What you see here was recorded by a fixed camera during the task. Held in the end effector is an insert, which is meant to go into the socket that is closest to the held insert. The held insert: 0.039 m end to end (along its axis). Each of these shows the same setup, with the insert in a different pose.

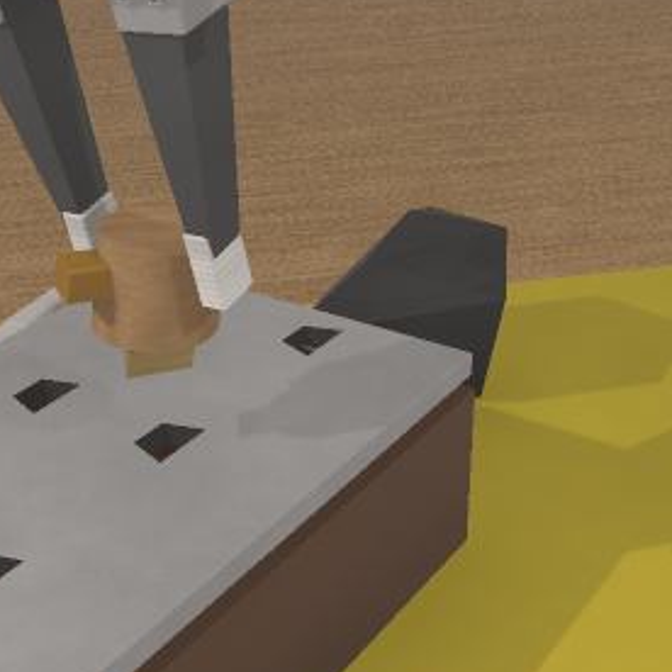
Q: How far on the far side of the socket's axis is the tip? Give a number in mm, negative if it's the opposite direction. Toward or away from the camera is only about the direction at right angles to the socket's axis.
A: -2.8
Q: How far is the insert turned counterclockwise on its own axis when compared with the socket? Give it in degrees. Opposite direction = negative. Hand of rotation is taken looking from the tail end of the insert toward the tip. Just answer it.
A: -28
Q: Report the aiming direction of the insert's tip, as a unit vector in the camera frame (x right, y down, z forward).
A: [-0.10, 0.85, 0.51]
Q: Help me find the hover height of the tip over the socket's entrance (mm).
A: 24.6 mm

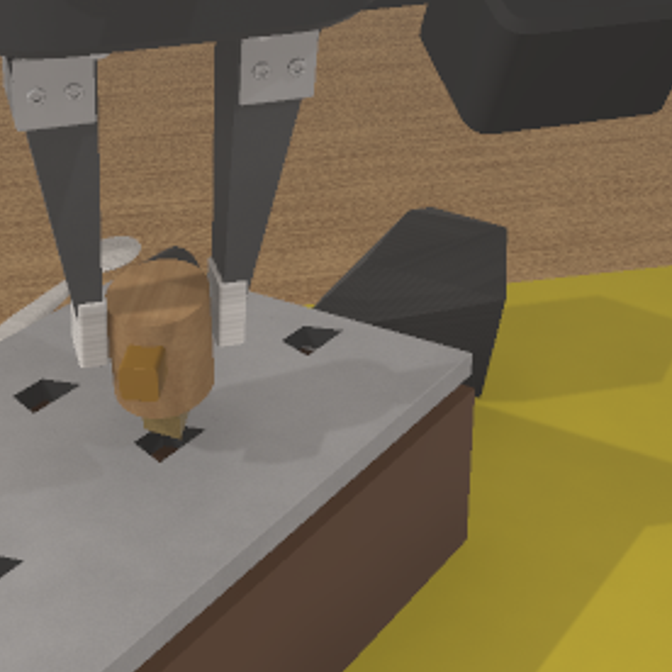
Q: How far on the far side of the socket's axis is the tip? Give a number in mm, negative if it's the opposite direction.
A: 3.9
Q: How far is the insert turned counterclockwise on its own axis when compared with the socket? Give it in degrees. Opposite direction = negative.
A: 27
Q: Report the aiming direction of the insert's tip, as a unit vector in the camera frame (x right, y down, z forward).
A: [0.07, 0.87, 0.50]
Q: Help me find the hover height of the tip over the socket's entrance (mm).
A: 3.9 mm

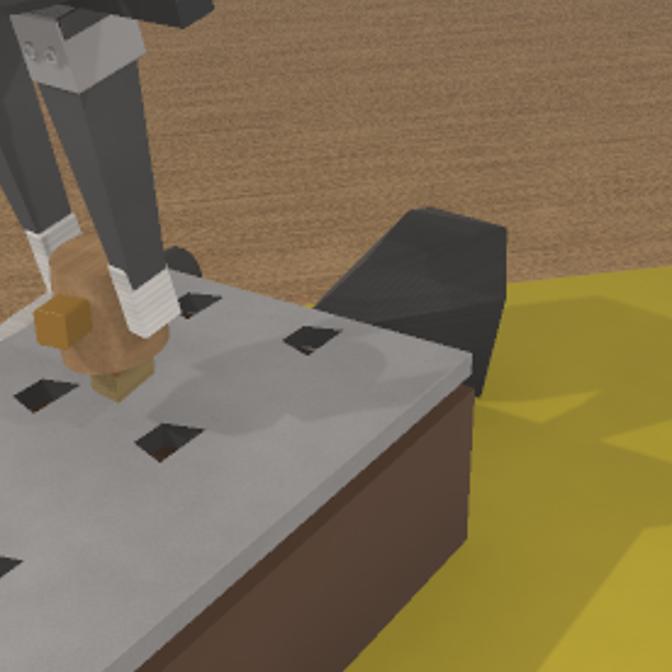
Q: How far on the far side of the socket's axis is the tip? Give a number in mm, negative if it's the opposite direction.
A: 9.0
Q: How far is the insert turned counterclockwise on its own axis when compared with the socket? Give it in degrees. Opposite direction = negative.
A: 7
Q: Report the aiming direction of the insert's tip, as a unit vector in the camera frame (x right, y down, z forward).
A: [0.08, 0.91, 0.41]
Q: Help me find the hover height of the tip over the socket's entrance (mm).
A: 12.2 mm

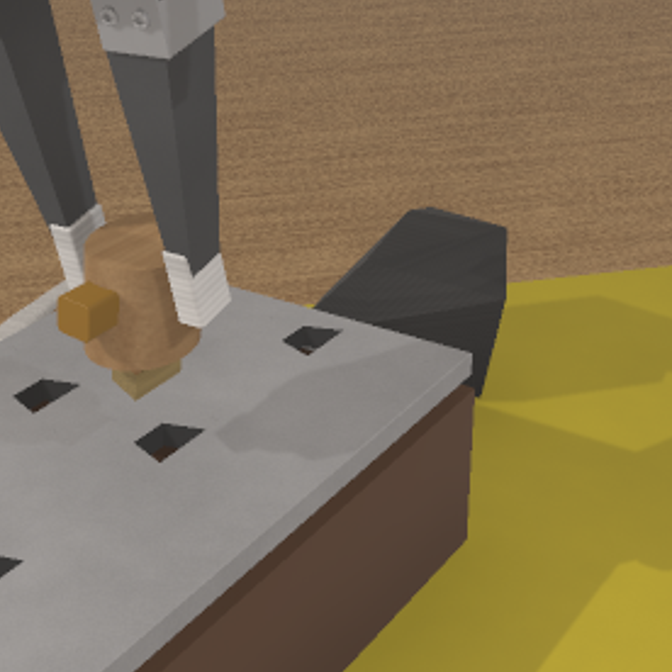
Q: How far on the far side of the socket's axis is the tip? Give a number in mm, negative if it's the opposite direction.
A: -6.8
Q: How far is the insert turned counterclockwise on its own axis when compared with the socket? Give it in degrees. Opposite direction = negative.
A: 0
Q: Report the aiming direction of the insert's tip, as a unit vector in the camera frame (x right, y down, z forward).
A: [-0.03, 0.88, 0.47]
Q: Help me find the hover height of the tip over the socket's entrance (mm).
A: 22.0 mm

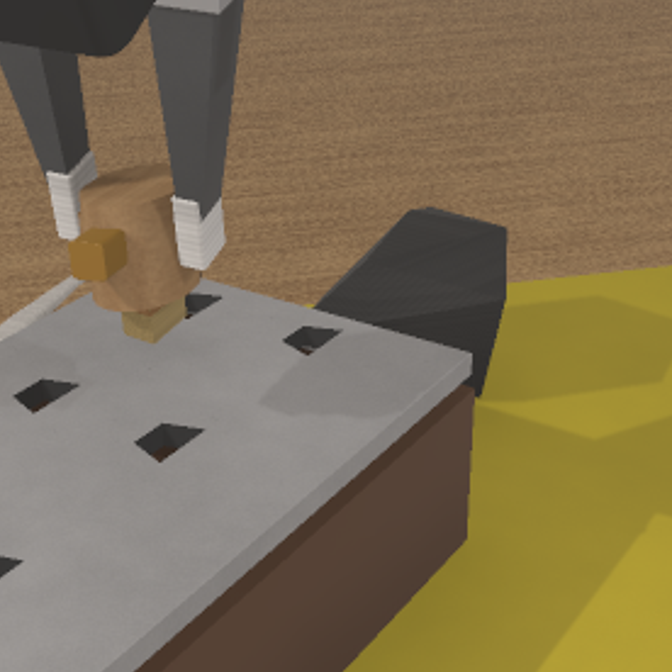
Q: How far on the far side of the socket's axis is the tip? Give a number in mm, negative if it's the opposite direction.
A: 4.6
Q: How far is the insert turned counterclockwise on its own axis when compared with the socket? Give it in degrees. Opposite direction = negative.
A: 11
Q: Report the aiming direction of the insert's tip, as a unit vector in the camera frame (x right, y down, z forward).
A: [0.10, 0.92, 0.37]
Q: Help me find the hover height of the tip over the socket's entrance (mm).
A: 30.3 mm
